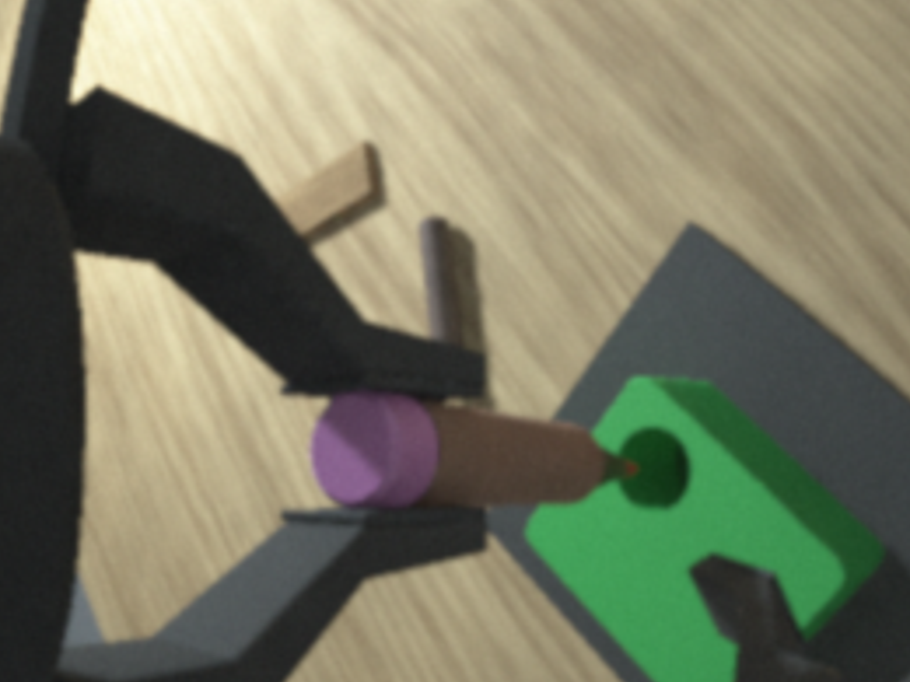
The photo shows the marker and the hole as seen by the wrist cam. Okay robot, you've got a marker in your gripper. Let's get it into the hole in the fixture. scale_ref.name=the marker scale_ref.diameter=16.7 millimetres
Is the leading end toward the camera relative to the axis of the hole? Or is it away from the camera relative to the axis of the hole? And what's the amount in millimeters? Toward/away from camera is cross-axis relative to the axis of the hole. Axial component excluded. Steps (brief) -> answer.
Leading end at (633, 469), hole at (652, 469)
Gap along the axis ≈ 22.8 mm
Pushed straight in, it lands at (675, 464)
Its miss has a component of 23.4 px toward the camera
Scale that way ≈ 3.27 px/mm
Offset = 23.4 / 3.27 = 7.2 mm
Answer: toward, 7.2 mm
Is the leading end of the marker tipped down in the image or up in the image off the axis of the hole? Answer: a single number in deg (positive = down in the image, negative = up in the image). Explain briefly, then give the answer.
Leading end at (633, 469)
50 mm back along its center line: (538, 462)
If it were straight, that would be at (508, 482)
The difference has a component of 16.8 px up in the image
At about 5.11 px/mm, that's 16.8 / 5.11 = 3.3 mm
Its tail end leans asin(3.3 / 50) = 4° that way, so its leading end points down in the image
Answer: 4
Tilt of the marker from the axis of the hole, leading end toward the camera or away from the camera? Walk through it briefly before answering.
Leading end at (633, 469)
50 mm back along its center line: (538, 462)
If it were straight, that would be at (508, 482)
The difference has a component of 30.4 px toward the camera
At about 4.08 px/mm, that's 30.4 / 4.08 = 7.5 mm
Its tail end leans asin(7.5 / 50) = 9° that way, so its leading end points away from the camera
Answer: away
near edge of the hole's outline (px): (691, 465)
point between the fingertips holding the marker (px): (441, 453)
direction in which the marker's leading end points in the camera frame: [0.42, 0.05, 0.90]
